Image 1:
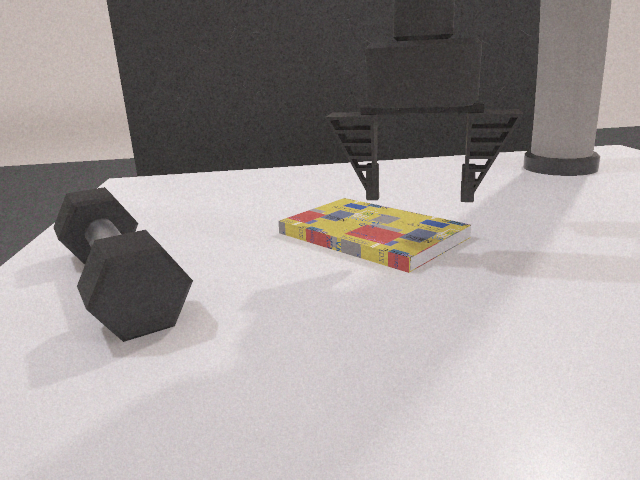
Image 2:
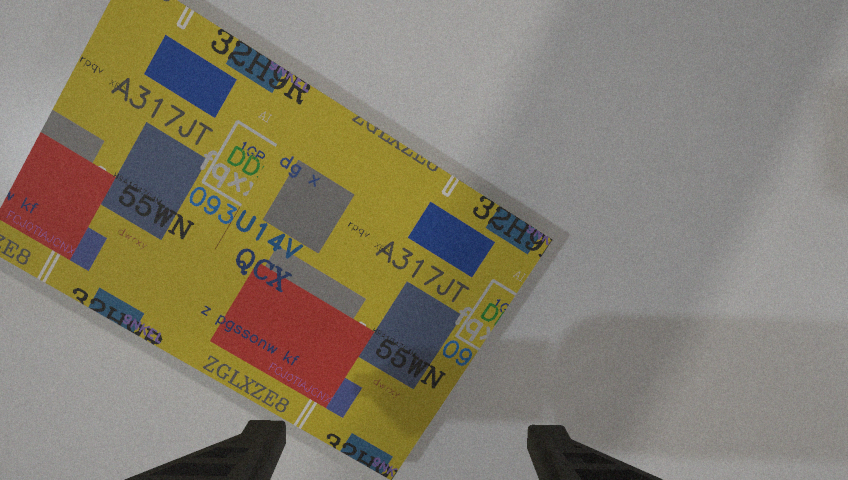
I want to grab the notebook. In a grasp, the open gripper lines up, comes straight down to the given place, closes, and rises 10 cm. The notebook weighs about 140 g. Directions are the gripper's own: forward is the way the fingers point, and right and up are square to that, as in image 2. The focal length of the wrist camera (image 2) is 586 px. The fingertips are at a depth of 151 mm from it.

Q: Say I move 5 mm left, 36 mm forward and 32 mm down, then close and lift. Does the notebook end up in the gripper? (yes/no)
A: no

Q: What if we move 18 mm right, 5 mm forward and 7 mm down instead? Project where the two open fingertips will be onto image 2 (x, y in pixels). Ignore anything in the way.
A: (360, 448) and (589, 452)
